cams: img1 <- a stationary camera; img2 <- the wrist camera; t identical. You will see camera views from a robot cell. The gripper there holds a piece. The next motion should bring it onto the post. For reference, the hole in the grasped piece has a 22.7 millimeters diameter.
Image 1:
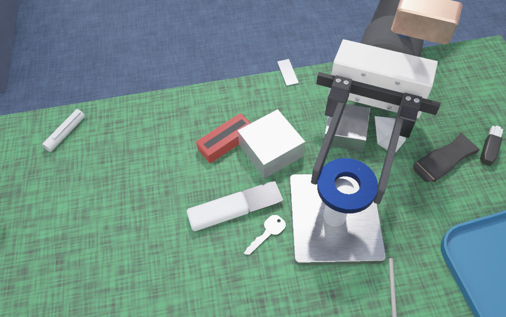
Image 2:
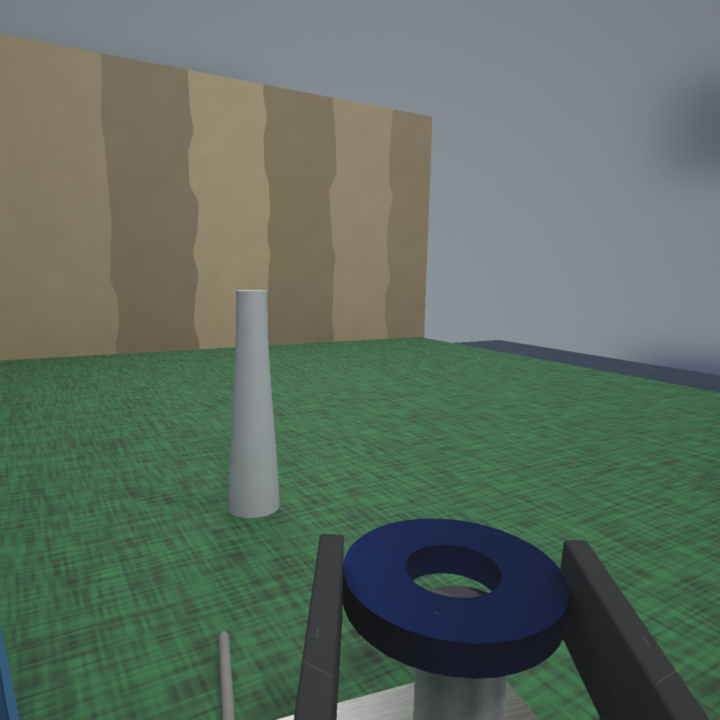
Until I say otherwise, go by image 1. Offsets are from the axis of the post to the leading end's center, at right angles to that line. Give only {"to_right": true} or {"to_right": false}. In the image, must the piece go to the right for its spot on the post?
{"to_right": false}
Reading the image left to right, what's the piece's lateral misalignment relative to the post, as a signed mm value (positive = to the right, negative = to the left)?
+3 mm
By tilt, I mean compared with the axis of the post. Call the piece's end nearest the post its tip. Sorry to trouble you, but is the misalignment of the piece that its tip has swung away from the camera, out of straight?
No
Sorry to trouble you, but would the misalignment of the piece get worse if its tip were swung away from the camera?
No
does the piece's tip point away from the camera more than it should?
no
